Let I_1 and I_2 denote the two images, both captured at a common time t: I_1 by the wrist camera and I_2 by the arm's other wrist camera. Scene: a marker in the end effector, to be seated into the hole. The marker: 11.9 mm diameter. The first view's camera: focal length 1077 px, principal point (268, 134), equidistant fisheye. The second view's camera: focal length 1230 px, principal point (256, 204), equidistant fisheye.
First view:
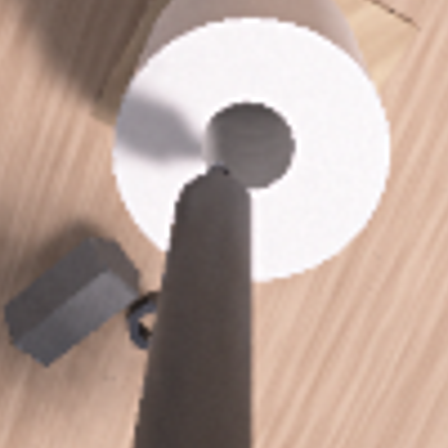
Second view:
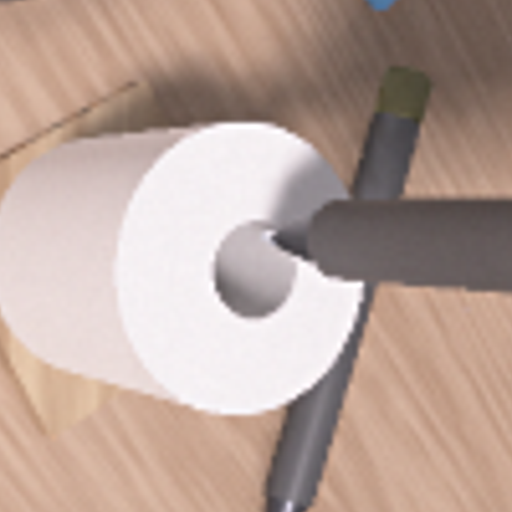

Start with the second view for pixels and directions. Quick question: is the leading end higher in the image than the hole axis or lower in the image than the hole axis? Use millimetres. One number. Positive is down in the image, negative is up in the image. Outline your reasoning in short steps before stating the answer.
Leading end at (263, 236), hole at (255, 270)
Gap along the axis ≈ 1.7 mm
Pushed straight in, it lands at (258, 236)
Its miss has a component of 34.1 px up in the image
Scale that way ≈ 6.26 px/mm
Offset = 34.1 / 6.26 = 5.4 mm
Final answer: -5.4
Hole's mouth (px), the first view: (247, 147)
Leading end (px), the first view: (218, 164)
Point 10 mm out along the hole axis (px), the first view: (247, 167)
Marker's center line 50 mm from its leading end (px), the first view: (206, 300)
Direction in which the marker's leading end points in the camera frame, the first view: [-0.01, -0.31, 0.95]
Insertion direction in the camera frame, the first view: [-0.01, -0.31, 0.95]
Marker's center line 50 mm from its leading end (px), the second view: (482, 244)
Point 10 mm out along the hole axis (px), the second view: (291, 273)
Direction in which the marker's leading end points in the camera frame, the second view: [-0.54, 0.00, 0.84]
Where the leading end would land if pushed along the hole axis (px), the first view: (219, 160)
